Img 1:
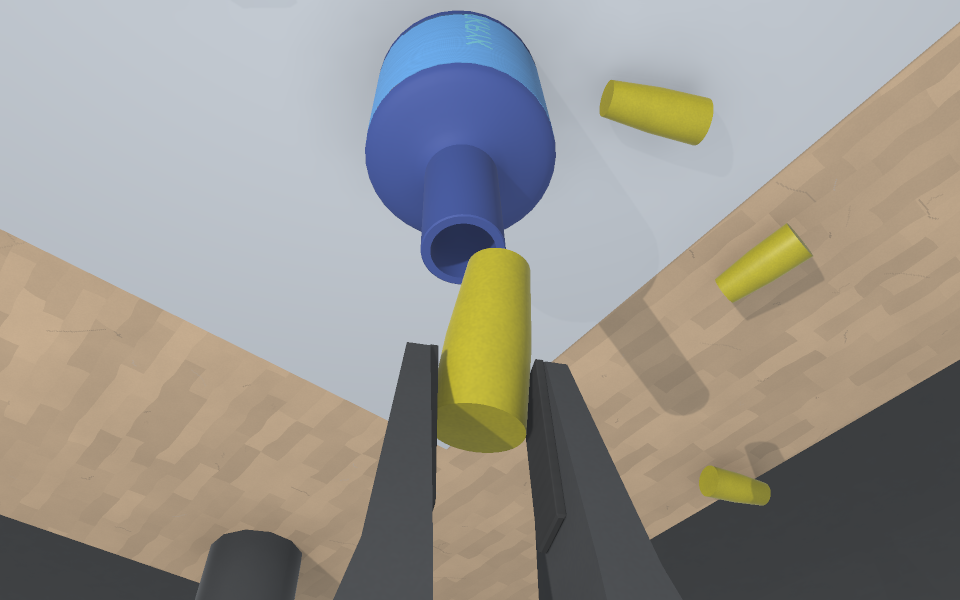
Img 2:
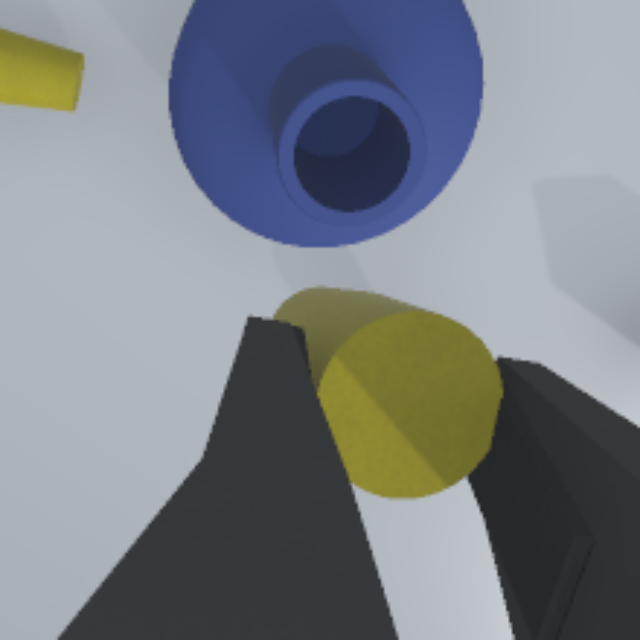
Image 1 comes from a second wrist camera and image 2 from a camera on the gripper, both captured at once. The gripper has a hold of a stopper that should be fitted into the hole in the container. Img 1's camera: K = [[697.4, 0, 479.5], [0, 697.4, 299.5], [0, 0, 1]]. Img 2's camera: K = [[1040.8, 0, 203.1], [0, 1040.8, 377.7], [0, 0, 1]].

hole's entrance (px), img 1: (463, 251)
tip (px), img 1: (498, 269)
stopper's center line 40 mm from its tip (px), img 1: (476, 424)
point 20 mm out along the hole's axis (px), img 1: (464, 296)
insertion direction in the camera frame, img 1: [-0.03, -0.63, 0.78]
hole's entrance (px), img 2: (351, 155)
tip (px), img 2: (318, 338)
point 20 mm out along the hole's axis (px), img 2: (366, 186)
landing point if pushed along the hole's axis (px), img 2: (304, 263)
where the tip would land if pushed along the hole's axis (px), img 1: (492, 195)
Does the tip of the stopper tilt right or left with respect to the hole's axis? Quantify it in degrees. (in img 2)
left, 12°
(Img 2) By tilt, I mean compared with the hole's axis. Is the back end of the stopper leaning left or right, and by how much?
Right, 12°
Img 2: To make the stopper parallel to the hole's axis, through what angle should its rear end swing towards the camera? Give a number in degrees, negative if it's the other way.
-9
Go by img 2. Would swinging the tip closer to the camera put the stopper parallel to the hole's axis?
yes
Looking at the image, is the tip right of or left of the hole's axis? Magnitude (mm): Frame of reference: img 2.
left, 12.3 mm
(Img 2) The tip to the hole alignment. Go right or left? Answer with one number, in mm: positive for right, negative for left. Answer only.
12.3
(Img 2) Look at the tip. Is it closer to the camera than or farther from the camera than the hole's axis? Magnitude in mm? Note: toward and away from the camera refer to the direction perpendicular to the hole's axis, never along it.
farther, 15.0 mm
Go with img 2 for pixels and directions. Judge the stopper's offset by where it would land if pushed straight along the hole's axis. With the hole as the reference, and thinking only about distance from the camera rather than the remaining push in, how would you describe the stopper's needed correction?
Closer to the camera
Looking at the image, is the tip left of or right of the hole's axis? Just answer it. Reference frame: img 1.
right
